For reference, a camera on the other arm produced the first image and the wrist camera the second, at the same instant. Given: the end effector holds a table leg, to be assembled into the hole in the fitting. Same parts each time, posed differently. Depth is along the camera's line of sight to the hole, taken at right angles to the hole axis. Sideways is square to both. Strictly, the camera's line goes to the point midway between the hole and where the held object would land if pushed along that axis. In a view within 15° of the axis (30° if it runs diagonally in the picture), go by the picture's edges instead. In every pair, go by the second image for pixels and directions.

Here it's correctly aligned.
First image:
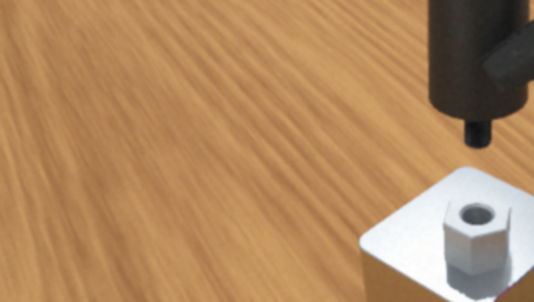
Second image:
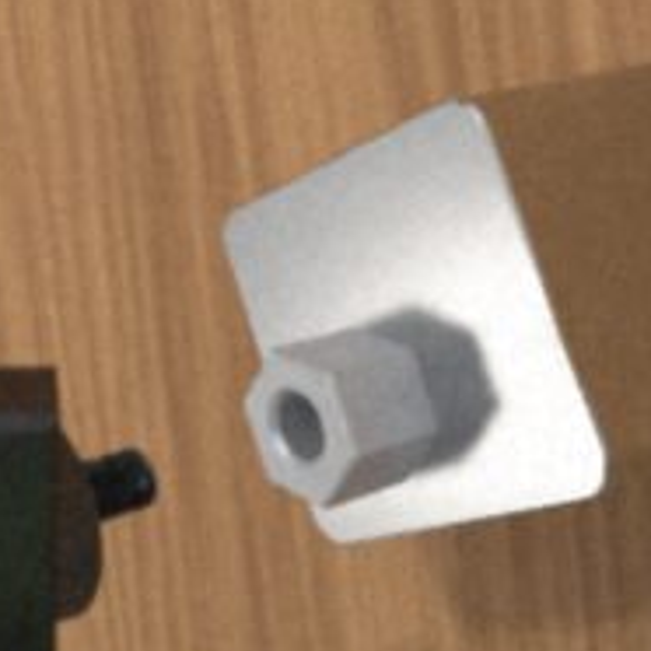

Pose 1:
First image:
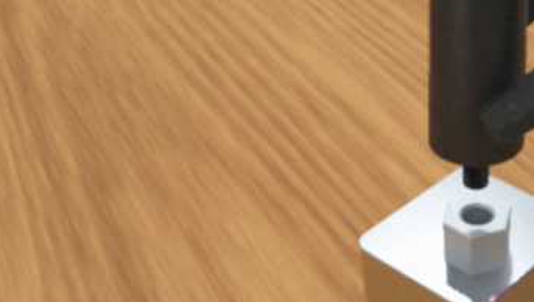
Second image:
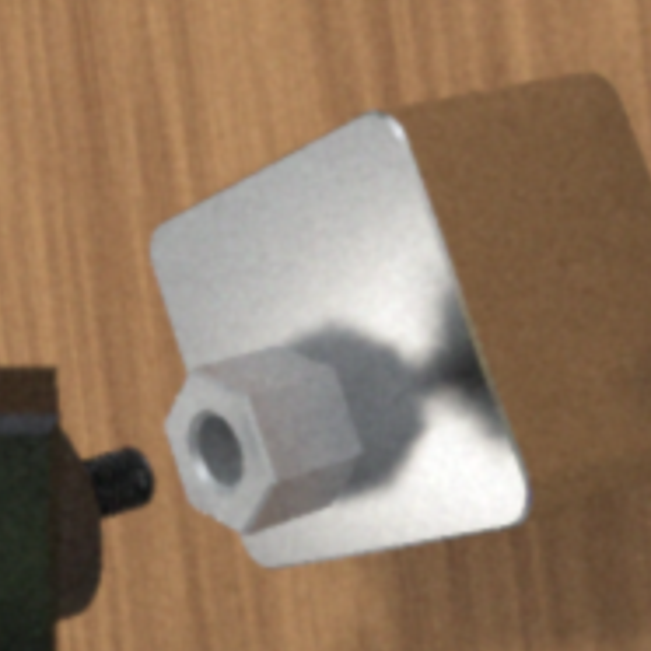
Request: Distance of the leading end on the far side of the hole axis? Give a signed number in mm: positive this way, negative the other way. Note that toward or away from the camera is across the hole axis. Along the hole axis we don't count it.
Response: 1

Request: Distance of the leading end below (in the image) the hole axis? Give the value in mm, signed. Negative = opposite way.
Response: 0

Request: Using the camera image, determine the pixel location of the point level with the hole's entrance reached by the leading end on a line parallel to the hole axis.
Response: [211, 452]

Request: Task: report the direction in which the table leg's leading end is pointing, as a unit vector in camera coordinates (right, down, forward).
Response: [0.84, -0.15, 0.52]

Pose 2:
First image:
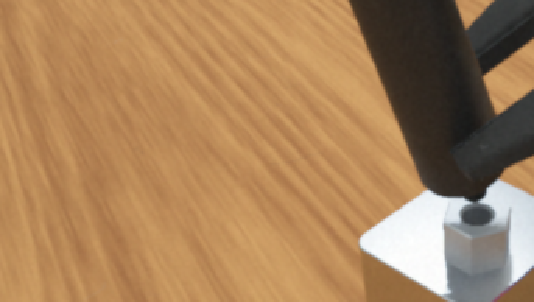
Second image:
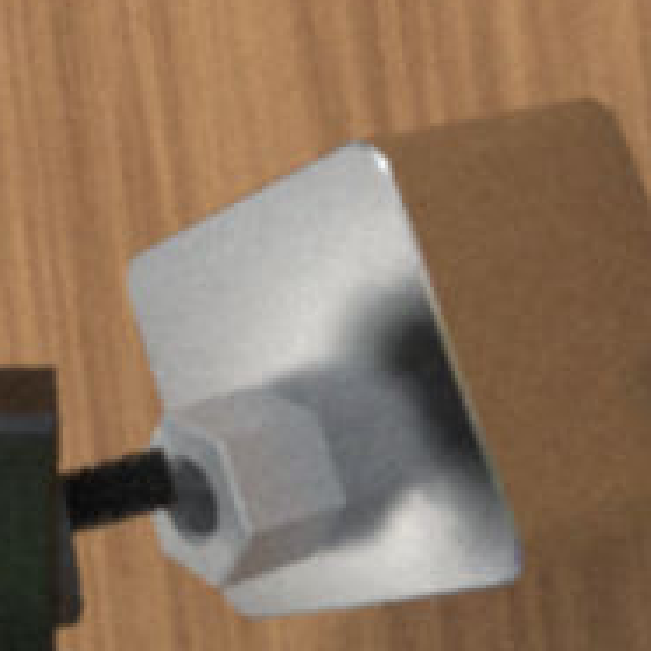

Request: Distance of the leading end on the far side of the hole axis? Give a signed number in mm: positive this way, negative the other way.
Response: -3

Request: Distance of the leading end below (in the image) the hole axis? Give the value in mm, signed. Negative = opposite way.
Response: -3

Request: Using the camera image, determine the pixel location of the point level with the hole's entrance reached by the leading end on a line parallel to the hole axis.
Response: [195, 467]

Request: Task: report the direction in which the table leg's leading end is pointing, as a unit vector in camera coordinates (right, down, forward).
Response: [0.96, -0.22, 0.19]

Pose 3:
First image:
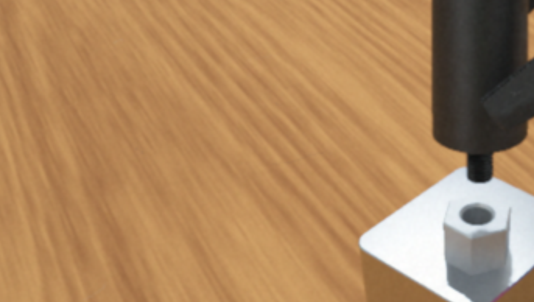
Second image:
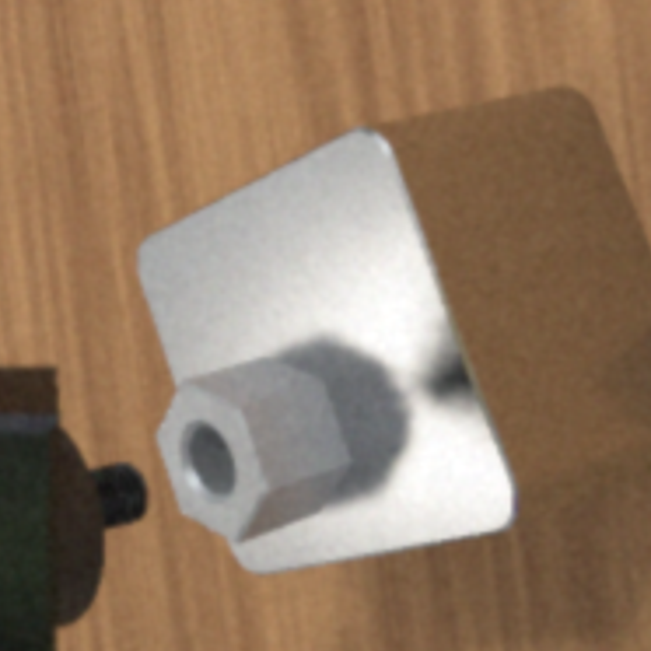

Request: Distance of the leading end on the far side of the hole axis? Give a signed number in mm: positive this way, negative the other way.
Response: 0

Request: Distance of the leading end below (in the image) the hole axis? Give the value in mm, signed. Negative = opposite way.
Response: 0

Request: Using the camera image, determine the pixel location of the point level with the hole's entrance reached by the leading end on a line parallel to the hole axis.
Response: [210, 464]

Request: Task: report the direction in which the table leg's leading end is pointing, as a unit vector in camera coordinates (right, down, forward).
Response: [0.81, -0.07, 0.58]

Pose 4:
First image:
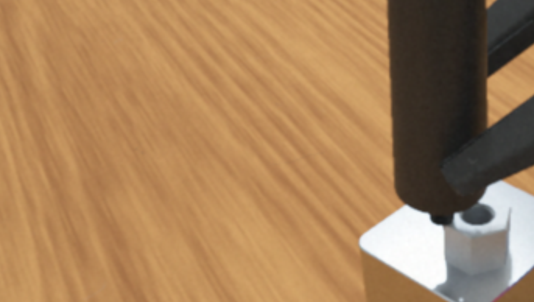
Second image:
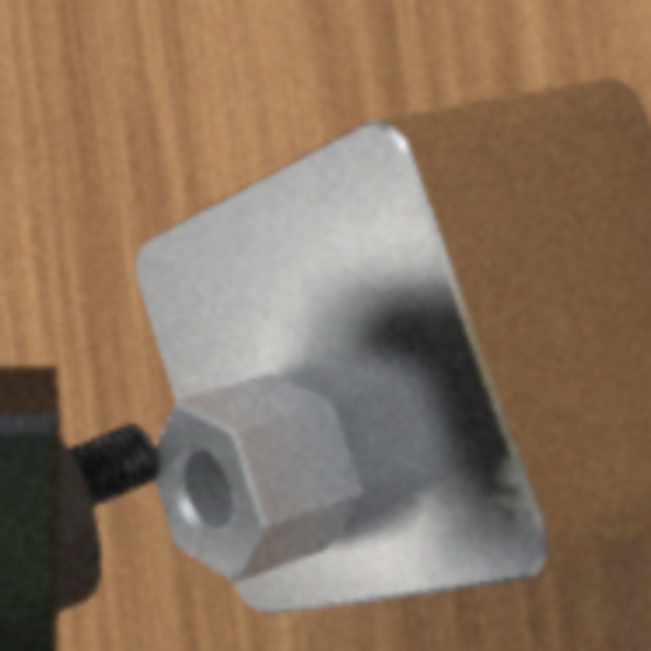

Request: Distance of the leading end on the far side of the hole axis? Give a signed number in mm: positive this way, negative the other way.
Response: 7

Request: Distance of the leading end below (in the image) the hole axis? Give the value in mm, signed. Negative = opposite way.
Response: -5

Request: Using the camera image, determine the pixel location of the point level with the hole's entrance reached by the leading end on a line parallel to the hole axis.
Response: [147, 450]

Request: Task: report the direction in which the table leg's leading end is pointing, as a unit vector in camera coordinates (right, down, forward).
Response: [0.86, -0.27, 0.44]

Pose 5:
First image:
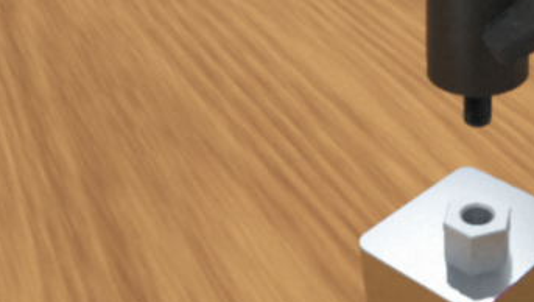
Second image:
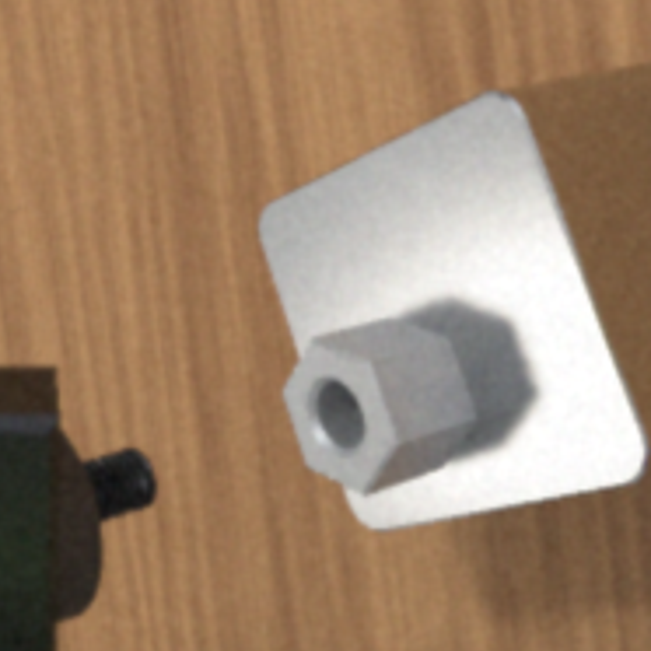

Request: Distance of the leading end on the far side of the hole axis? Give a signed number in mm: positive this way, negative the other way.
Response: 0

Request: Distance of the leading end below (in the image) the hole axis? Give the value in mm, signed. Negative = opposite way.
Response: 0

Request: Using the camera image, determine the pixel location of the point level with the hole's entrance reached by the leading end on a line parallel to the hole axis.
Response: [334, 416]

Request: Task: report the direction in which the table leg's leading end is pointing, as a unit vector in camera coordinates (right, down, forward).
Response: [0.85, -0.15, 0.50]
